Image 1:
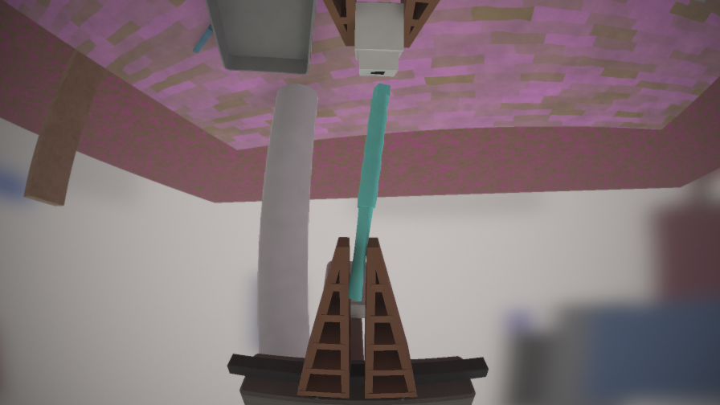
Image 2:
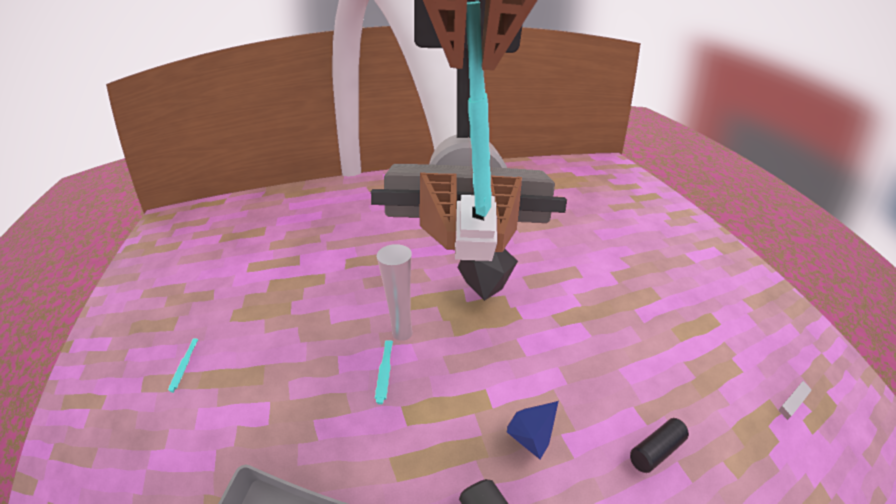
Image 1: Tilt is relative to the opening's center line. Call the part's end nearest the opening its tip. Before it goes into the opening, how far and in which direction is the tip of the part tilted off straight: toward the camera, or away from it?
23° away from the camera
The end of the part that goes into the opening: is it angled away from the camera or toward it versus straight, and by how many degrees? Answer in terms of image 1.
Away from the camera, 23°
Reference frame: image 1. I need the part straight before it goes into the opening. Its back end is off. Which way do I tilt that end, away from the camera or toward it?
Away from the camera.
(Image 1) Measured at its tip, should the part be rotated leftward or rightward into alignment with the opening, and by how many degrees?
Leftward, 6°
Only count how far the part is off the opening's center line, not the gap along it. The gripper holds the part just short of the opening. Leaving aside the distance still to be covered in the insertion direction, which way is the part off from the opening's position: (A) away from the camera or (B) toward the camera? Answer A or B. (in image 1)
A
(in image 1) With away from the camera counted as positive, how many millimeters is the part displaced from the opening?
2.5 mm
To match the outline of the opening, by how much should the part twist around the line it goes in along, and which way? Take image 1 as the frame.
Anticlockwise, 21°.
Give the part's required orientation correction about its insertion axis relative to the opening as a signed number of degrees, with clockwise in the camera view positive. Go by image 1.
-21°
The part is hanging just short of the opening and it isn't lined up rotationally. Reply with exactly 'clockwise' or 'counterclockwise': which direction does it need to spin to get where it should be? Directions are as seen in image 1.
counterclockwise
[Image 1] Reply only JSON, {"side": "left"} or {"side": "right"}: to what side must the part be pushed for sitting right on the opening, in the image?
{"side": "left"}
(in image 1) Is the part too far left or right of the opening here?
right
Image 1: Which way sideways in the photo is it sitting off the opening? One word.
right
